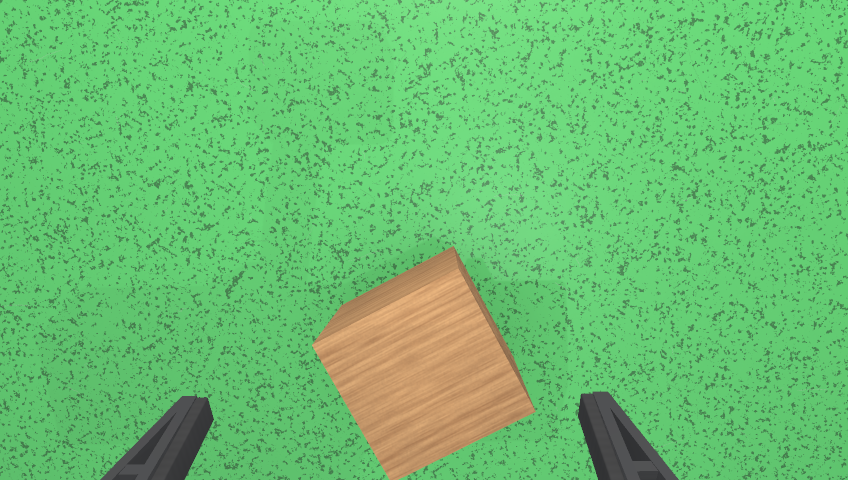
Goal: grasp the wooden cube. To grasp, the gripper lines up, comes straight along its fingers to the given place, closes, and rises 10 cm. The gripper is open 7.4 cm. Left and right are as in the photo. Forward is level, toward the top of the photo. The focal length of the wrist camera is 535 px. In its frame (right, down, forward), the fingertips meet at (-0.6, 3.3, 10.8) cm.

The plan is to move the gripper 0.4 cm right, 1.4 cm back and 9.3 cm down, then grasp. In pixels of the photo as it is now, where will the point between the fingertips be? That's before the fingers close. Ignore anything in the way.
(425, 335)

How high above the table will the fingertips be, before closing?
2.6 cm

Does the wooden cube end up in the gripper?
Yes
